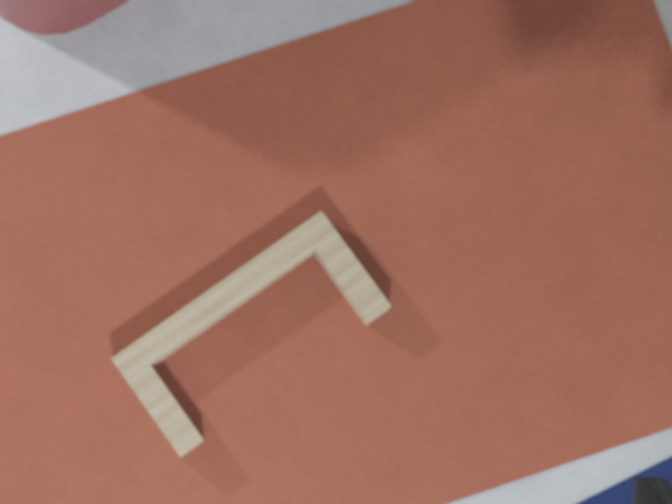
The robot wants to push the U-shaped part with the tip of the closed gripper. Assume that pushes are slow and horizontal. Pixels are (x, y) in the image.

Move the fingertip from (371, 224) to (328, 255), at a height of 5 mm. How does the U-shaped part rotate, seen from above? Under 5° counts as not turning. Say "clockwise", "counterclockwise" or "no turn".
no turn
